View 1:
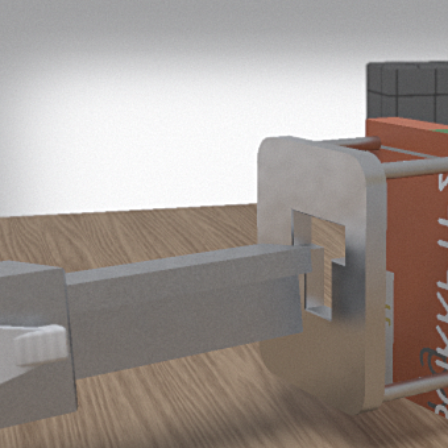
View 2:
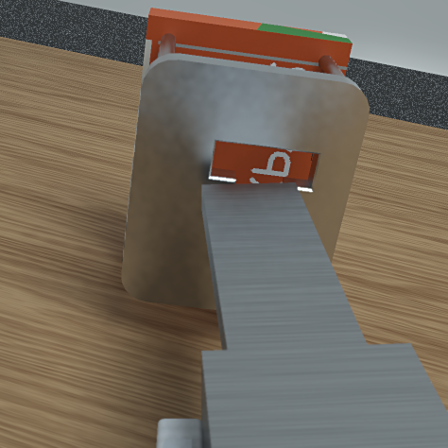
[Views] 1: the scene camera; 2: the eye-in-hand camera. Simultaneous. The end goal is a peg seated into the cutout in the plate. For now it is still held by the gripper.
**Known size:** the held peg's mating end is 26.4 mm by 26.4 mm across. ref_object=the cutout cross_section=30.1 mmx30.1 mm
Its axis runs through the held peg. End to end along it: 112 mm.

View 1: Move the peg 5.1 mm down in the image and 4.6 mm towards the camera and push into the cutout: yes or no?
No. That move goes the wrong way. Swing the peg's back end 3 degrees away from the camera, pivoting on its leading end. Twist it 8 degrees clockwise, as seen from its back end. Shift the peg 5.1 mm up in the image and 4.6 mm towards the camera. Then guide it straight in.
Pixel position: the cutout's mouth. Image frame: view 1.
[317, 266]
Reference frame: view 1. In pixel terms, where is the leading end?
[289, 287]
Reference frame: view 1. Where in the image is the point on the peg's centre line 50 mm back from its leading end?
[140, 314]
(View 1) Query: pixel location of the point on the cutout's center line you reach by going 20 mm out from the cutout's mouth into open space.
[260, 275]
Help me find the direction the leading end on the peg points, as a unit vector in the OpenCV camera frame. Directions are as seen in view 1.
[0.79, -0.11, 0.61]
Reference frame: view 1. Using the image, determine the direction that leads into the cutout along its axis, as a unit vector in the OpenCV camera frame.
[0.82, -0.09, 0.56]
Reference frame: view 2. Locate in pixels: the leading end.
[247, 225]
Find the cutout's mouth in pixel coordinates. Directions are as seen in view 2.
[258, 194]
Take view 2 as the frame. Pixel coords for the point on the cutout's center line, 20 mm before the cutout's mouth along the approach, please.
[264, 226]
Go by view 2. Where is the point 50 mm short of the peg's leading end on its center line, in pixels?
[275, 331]
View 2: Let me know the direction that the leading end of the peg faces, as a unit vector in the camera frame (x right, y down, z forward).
[-0.06, -0.43, 0.90]
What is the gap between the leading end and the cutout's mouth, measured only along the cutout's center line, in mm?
8.2 mm
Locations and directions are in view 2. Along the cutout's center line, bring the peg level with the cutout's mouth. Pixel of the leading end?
[245, 212]
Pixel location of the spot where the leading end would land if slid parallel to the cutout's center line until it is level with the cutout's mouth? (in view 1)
[312, 284]
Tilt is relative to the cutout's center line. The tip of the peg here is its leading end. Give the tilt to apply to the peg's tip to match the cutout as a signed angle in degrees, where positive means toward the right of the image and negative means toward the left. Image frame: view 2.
+3°
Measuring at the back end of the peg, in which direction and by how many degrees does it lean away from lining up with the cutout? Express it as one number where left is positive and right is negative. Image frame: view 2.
-3°
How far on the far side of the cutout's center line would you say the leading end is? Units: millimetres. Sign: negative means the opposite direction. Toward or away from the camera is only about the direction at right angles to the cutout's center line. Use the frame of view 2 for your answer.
4.9
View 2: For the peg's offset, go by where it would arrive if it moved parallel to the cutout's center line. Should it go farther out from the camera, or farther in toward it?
Farther in toward the camera, 4.9 mm.
